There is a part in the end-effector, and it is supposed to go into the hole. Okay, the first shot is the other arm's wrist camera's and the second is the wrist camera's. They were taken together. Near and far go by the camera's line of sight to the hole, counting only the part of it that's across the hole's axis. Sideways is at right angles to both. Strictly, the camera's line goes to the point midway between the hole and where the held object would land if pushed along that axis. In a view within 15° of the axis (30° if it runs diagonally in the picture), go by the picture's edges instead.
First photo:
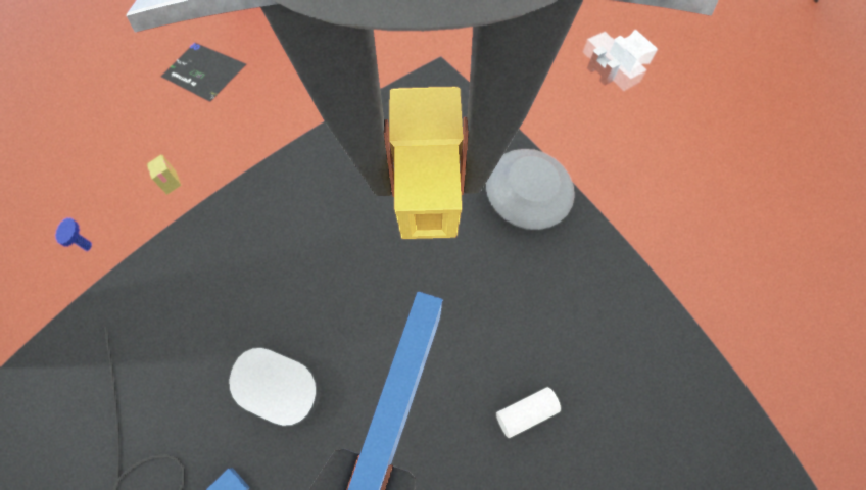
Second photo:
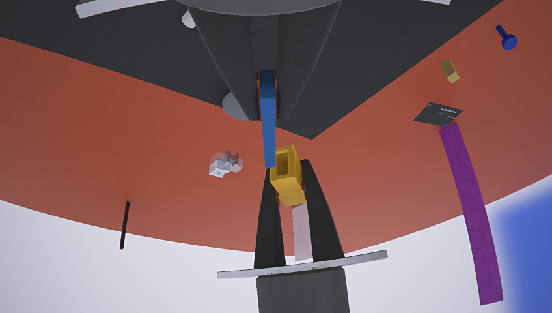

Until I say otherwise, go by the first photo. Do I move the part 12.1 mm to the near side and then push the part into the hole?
Not yet. That move goes the wrong way. Tilt the part's tail end 19 deg right and 10 deg to the far side, pivoting on its tip. Shift the part 12.1 mm to the far side. Then push it straight in.
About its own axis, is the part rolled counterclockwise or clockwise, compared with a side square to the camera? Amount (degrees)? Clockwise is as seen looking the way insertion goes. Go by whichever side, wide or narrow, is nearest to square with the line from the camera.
4 deg counterclockwise
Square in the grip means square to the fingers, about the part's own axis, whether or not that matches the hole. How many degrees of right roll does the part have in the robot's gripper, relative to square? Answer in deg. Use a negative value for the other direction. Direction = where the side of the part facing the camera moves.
0
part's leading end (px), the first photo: (429, 305)
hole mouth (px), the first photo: (428, 225)
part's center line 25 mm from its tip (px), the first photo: (401, 388)
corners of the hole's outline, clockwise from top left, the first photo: (413, 216), (443, 215), (441, 234), (416, 234)
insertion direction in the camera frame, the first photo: [-0.03, -0.97, 0.25]
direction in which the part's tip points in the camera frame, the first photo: [0.30, -0.86, 0.40]
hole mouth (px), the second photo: (281, 162)
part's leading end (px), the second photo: (269, 155)
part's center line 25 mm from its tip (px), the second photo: (269, 136)
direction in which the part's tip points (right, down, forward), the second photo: [0.00, 0.46, 0.89]
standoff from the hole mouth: 27.1 mm
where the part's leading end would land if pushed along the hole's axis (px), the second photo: (282, 175)
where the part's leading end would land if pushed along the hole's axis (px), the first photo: (427, 213)
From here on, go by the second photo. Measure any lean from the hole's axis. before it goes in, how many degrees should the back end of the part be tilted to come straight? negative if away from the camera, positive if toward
-17°
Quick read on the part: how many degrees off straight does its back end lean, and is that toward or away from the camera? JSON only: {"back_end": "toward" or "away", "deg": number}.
{"back_end": "toward", "deg": 17}
